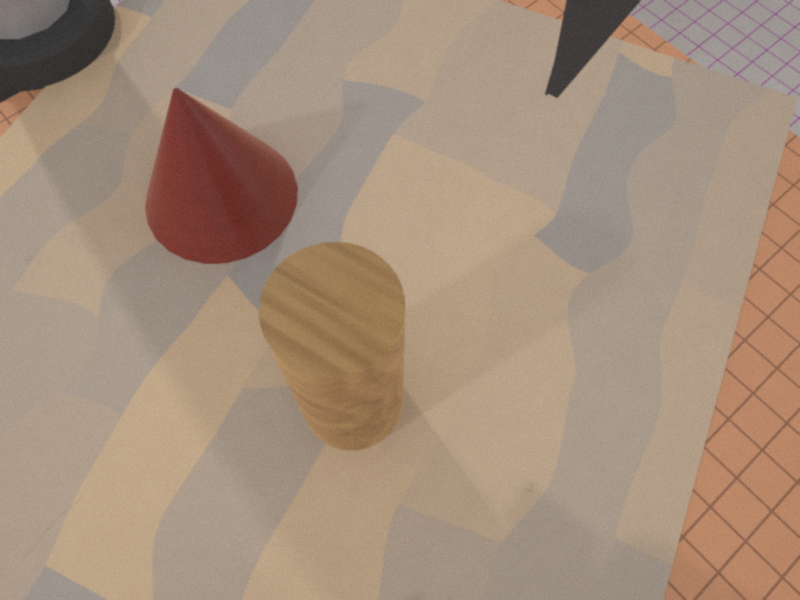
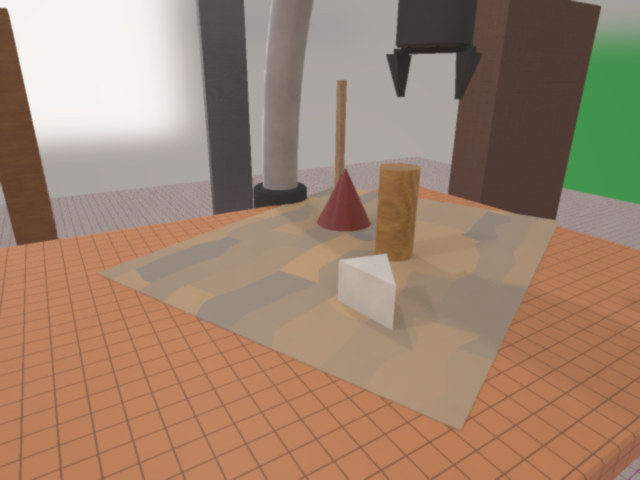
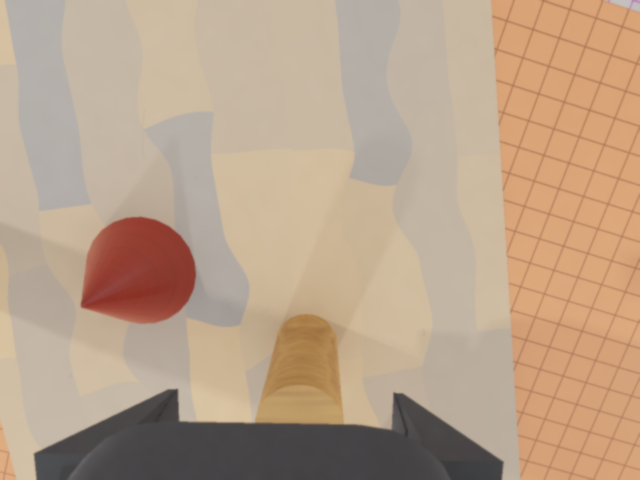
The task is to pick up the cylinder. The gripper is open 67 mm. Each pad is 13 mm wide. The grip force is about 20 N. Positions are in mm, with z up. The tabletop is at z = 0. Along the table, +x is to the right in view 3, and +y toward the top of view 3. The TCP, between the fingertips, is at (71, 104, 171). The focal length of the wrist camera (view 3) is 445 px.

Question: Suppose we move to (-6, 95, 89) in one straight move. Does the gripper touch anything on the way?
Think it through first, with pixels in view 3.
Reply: Path of the gripper's tip: (285, 408) to (144, 337)
Height above the table: 171 mm to 89 mm
Nothing is in the way.
Answer: No

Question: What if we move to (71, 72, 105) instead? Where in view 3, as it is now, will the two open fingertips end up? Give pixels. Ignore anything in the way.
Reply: (226, 396) and (368, 398)

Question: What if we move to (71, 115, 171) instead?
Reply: (177, 374) and (393, 378)

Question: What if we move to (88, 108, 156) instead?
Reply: (241, 373) and (435, 376)

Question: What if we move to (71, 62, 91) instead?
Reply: (233, 399) and (365, 401)
